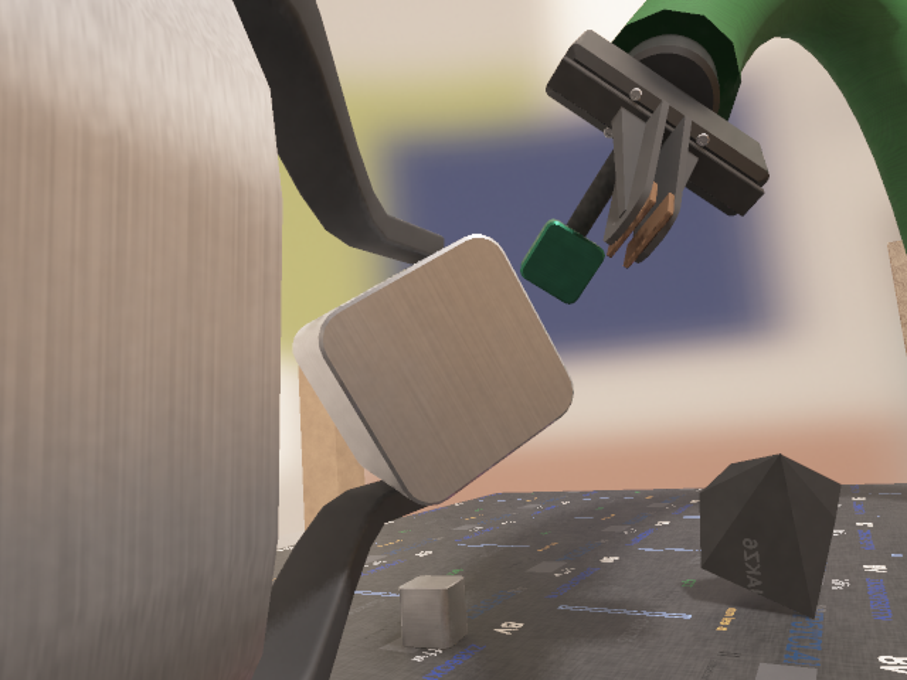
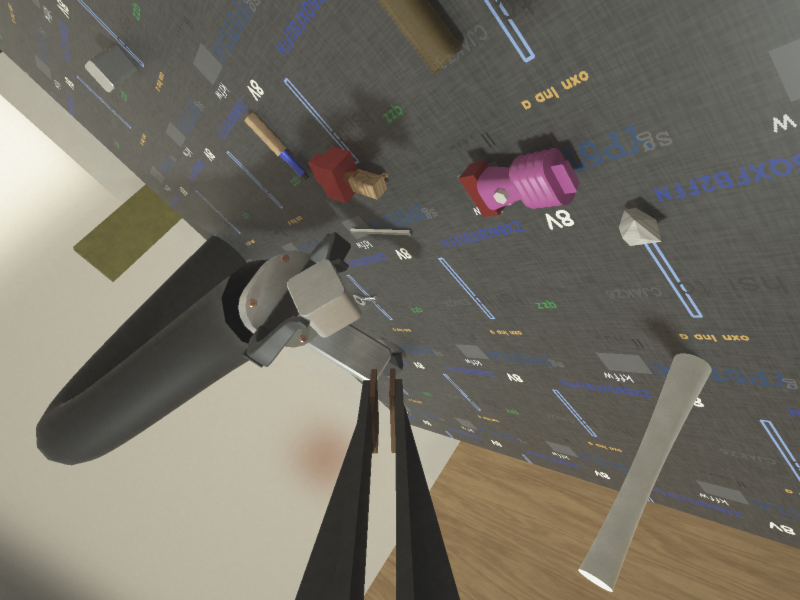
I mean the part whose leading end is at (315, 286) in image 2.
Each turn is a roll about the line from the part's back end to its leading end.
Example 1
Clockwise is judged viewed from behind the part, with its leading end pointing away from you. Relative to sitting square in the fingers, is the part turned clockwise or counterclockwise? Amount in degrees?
counterclockwise, 31°
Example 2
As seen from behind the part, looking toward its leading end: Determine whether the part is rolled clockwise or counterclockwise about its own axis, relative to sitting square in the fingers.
counterclockwise
